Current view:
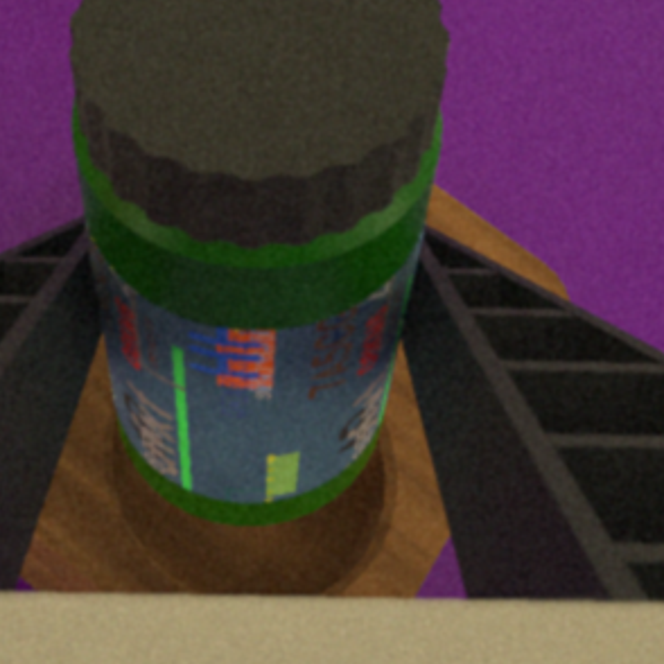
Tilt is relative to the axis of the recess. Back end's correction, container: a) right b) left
a
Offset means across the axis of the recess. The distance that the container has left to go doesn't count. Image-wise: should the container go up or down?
Down
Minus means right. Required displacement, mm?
-5 mm
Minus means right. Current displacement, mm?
5 mm
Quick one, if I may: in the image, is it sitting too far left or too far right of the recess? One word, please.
left
